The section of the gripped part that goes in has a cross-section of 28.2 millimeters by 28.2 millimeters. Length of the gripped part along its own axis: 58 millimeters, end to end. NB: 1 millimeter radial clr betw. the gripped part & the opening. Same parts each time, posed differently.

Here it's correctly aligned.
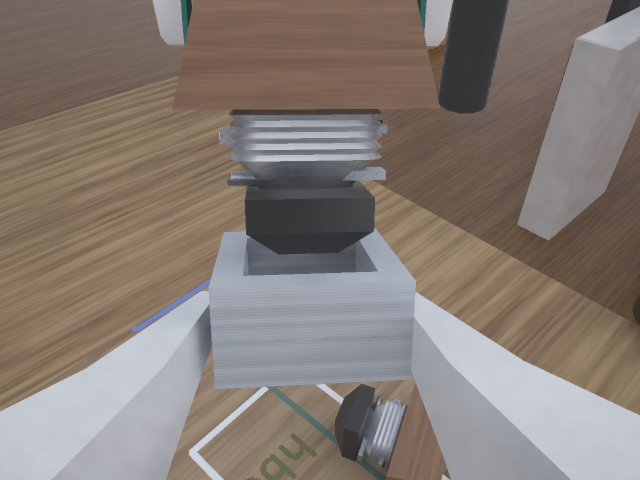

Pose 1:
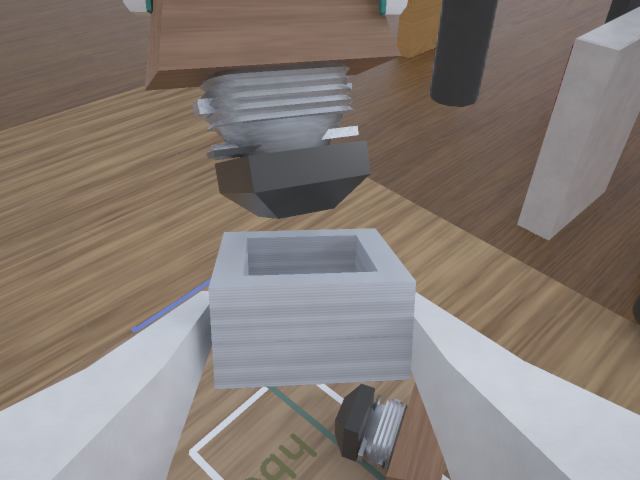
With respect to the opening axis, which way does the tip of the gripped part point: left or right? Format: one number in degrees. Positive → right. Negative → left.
8

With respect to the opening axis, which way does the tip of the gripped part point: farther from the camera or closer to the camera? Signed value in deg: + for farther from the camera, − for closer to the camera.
-8

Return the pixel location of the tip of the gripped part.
(295, 212)

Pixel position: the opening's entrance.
(306, 253)

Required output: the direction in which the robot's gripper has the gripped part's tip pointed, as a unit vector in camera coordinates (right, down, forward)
[0.14, 0.98, 0.15]

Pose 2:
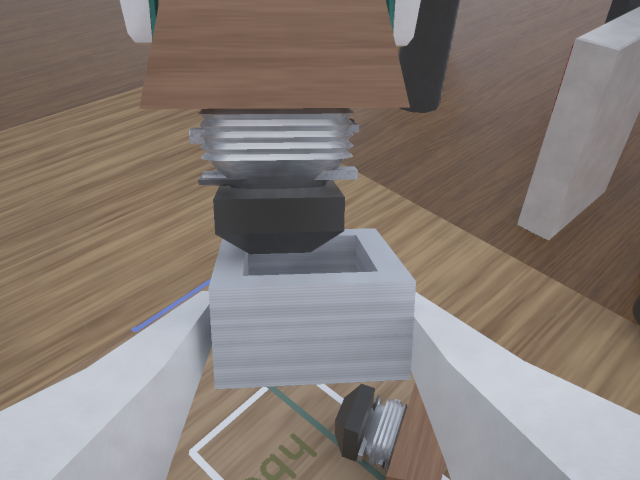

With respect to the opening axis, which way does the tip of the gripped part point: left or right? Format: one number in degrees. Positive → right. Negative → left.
0

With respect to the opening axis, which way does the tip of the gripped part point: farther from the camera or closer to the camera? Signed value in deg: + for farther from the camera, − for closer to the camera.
0

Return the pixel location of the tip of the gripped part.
(279, 244)

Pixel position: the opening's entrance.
(306, 253)

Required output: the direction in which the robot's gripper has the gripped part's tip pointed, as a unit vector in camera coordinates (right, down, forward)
[0.00, 0.96, 0.29]

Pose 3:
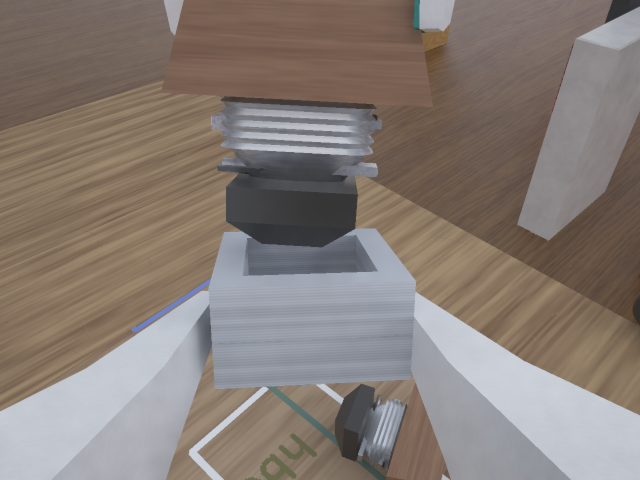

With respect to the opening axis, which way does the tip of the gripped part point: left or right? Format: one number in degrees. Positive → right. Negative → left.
-3

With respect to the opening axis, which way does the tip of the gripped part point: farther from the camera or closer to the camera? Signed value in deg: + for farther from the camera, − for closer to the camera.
1

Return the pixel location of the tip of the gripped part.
(294, 236)

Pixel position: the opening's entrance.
(306, 253)

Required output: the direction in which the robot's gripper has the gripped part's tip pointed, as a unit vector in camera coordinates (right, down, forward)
[-0.05, 0.95, 0.31]

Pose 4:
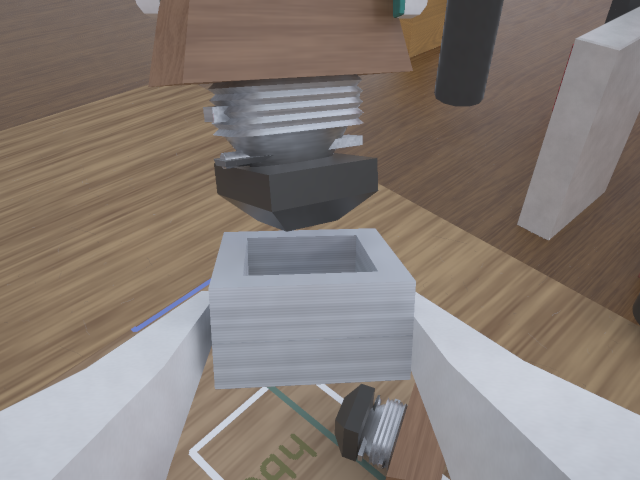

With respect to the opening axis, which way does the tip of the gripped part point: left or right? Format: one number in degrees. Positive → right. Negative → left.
3

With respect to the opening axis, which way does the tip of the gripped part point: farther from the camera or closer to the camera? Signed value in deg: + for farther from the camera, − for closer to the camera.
0

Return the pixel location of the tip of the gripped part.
(297, 220)

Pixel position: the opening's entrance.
(306, 253)

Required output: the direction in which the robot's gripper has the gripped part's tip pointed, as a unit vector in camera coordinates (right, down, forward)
[0.06, 0.96, 0.29]

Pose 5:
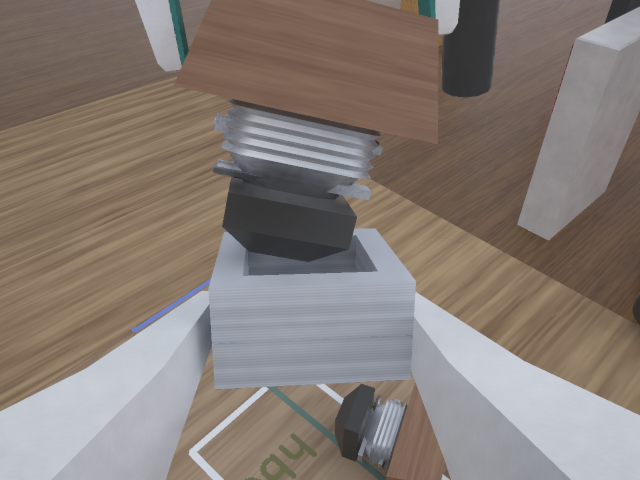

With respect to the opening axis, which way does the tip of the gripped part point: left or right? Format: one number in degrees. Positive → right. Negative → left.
-13

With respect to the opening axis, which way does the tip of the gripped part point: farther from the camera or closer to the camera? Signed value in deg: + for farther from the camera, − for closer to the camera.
1

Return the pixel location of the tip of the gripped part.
(277, 247)

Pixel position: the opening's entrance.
(306, 253)

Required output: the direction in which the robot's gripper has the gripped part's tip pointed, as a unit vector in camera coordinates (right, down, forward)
[-0.22, 0.93, 0.29]

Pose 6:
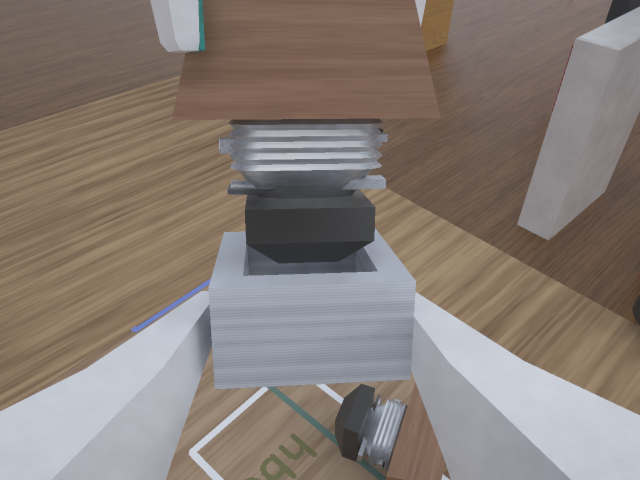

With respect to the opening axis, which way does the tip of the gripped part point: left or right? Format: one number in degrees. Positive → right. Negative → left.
0

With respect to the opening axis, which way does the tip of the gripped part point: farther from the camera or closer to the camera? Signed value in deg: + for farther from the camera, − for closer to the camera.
0

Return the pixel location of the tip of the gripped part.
(306, 253)

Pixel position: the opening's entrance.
(306, 253)

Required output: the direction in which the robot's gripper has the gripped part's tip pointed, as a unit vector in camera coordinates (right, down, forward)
[0.00, 0.96, 0.29]
